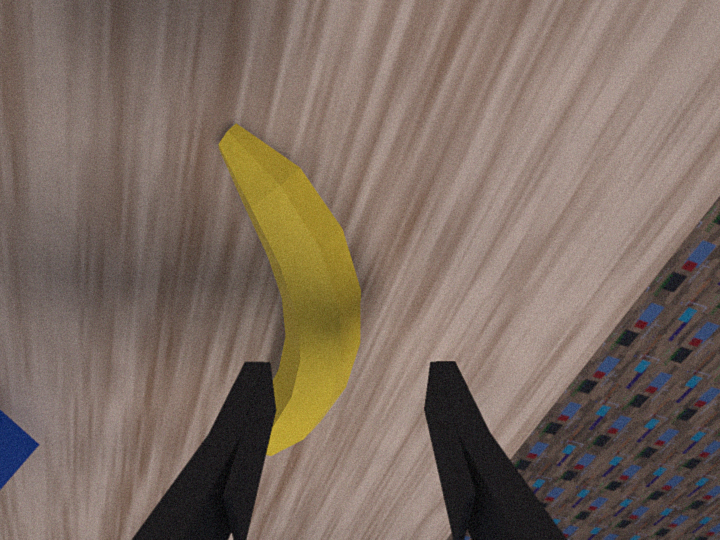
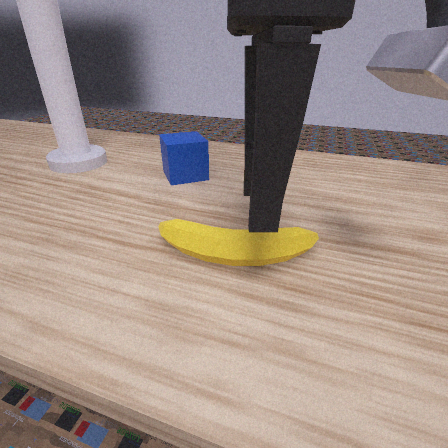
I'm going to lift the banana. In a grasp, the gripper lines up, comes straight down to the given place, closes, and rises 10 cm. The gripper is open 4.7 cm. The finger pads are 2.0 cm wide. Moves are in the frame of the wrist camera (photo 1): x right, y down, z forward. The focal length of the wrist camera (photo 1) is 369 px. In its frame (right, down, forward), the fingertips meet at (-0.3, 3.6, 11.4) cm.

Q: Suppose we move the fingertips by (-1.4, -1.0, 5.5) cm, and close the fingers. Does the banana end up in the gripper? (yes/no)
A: yes

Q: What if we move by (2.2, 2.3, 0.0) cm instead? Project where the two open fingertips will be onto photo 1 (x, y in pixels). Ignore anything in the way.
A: (345, 461) and (497, 460)

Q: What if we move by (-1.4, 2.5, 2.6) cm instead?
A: (253, 431) and (377, 430)

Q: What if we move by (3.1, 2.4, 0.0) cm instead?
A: (375, 464) and (526, 463)

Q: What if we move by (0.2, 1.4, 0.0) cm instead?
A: (279, 431) and (432, 430)

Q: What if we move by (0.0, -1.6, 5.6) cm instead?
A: (302, 313) and (404, 313)

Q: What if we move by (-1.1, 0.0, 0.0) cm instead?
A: (237, 386) and (390, 386)
